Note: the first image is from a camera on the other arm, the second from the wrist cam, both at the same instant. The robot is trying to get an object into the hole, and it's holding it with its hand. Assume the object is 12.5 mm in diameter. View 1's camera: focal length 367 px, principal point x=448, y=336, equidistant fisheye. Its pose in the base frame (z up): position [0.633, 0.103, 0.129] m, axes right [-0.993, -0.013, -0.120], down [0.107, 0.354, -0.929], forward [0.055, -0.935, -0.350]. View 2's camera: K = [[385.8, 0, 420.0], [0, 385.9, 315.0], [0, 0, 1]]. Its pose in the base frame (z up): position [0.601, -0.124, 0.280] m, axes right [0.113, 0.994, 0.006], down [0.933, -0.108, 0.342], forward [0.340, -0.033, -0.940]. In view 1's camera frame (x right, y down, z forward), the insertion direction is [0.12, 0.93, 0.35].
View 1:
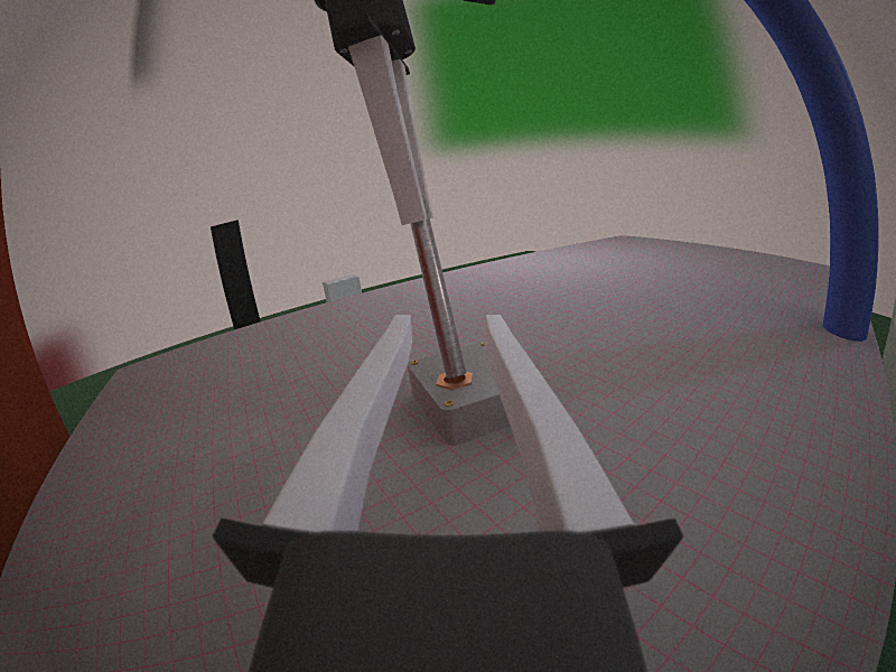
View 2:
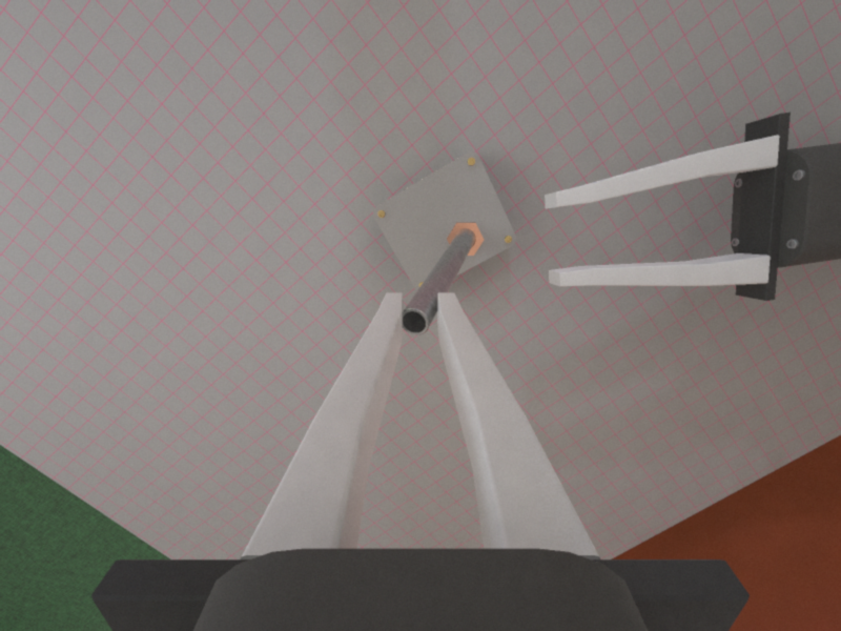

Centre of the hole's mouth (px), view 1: x=454, y=378
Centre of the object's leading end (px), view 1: x=456, y=375
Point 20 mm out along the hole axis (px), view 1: x=450, y=348
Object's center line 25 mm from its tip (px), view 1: x=446, y=335
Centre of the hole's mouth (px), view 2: x=465, y=239
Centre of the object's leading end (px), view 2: x=465, y=237
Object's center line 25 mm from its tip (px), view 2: x=458, y=250
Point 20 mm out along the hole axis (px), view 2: x=469, y=244
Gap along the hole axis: 0.0022 m
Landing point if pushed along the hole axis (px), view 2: x=465, y=237
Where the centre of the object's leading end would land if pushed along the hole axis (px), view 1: x=456, y=378
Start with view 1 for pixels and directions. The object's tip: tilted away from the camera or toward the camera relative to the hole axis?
Toward
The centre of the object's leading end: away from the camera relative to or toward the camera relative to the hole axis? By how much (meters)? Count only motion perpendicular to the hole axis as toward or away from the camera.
0.0002 m toward
